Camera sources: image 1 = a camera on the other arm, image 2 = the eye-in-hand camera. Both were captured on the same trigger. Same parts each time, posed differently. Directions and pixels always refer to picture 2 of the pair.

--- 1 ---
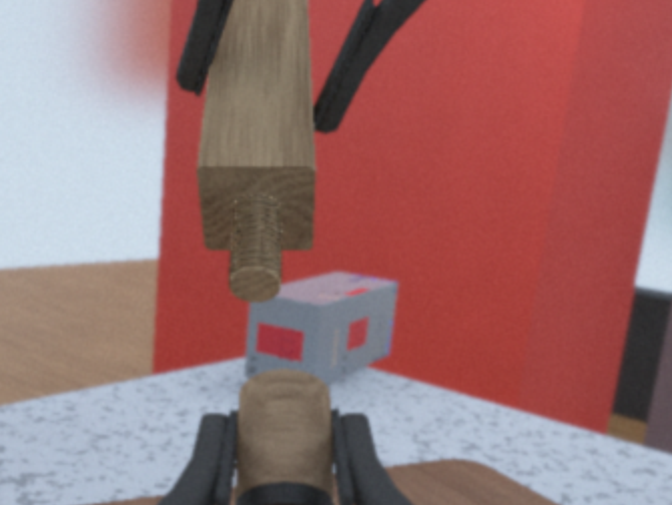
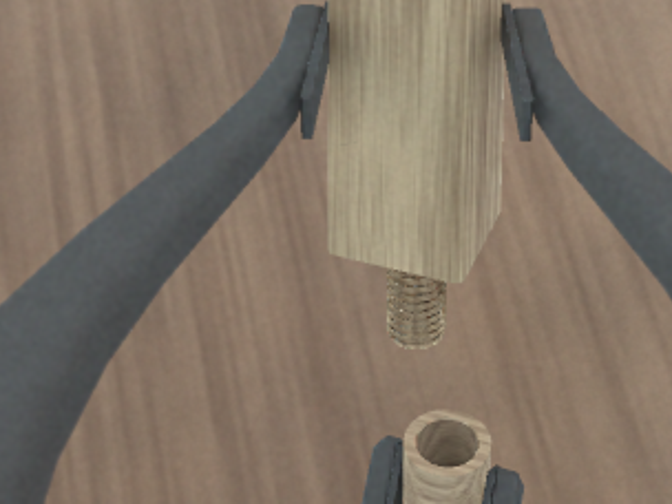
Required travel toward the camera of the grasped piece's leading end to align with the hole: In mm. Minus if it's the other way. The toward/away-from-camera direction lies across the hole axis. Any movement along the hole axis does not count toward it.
0
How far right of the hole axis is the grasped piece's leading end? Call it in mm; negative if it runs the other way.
-6
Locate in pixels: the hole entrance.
(447, 441)
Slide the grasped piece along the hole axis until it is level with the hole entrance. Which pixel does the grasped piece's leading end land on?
(414, 441)

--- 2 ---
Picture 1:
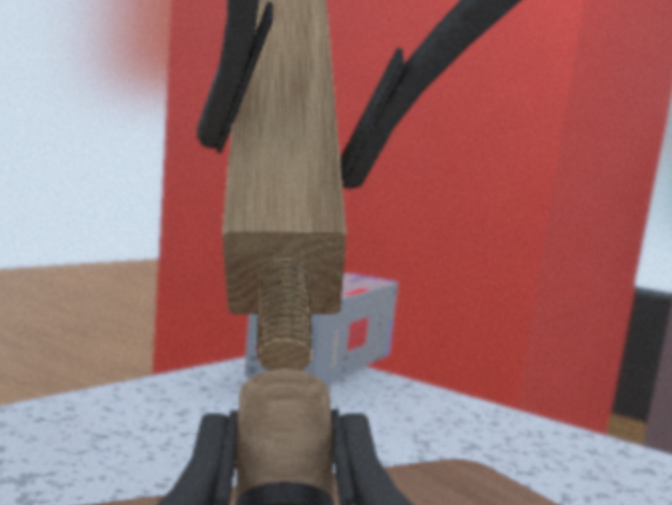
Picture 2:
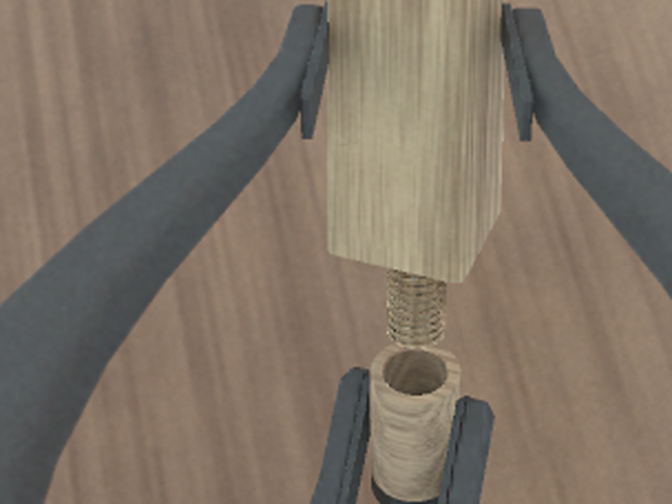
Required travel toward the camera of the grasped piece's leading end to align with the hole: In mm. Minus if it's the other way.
0
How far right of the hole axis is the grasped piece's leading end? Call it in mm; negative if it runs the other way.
0
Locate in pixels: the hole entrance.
(415, 370)
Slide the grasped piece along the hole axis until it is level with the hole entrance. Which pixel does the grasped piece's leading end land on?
(415, 370)

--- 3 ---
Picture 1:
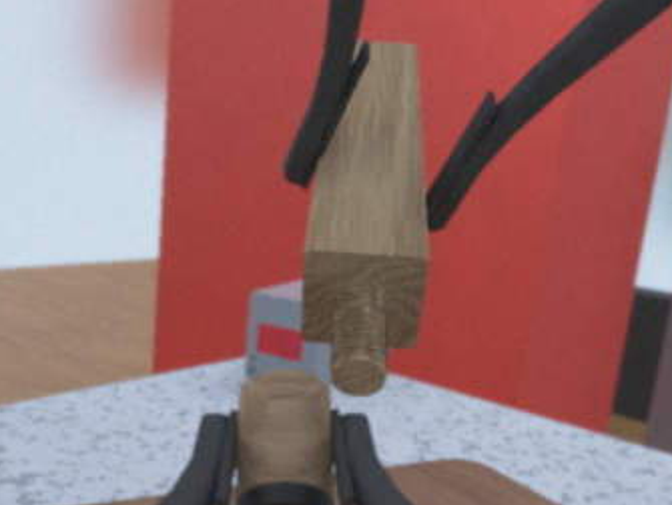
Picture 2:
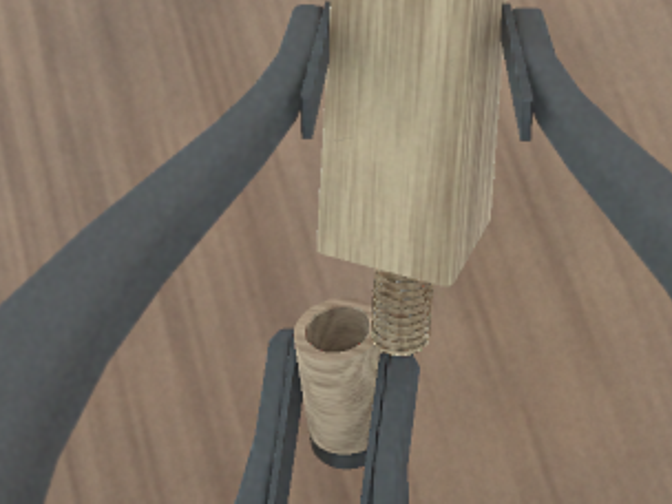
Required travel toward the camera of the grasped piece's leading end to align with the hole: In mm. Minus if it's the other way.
-7
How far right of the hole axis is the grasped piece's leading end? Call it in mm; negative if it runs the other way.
10
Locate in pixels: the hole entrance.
(338, 328)
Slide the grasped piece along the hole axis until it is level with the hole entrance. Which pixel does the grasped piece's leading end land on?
(401, 349)

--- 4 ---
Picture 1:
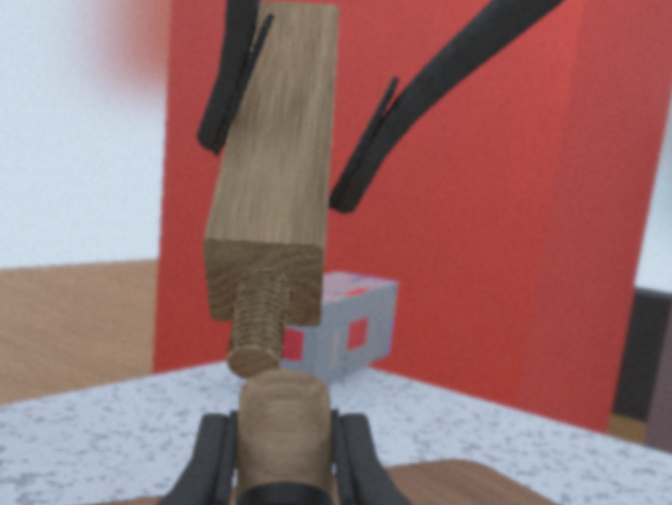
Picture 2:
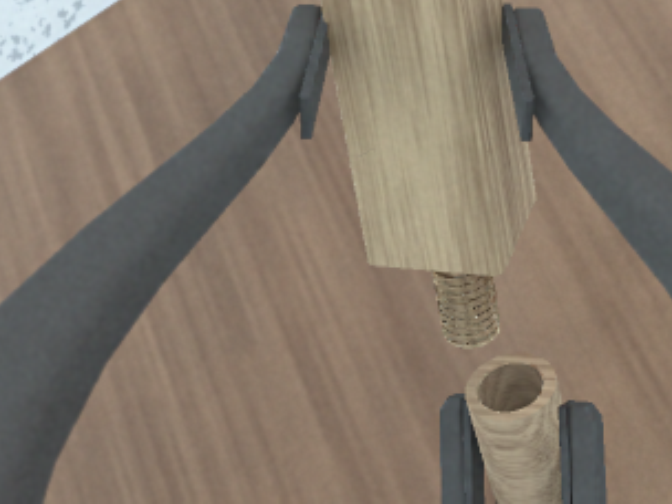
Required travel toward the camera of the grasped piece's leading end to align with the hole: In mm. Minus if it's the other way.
5
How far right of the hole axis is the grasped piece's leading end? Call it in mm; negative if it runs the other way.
-4
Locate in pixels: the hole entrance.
(510, 385)
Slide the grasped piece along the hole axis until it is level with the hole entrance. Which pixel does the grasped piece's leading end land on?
(483, 371)
